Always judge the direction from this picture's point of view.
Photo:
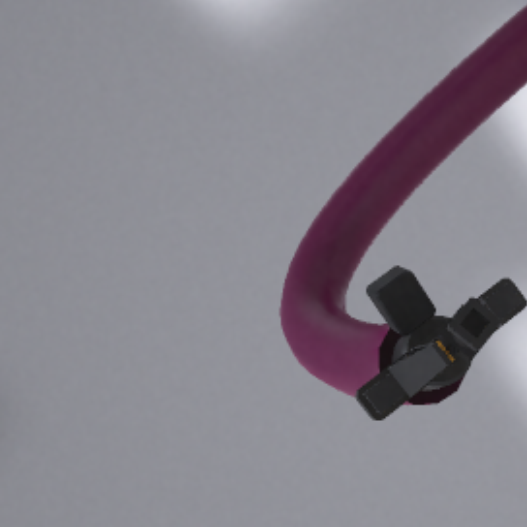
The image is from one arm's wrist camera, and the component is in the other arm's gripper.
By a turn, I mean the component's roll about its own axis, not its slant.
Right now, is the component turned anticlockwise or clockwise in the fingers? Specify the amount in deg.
13 deg anticlockwise
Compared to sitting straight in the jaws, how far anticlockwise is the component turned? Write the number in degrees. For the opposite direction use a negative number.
13
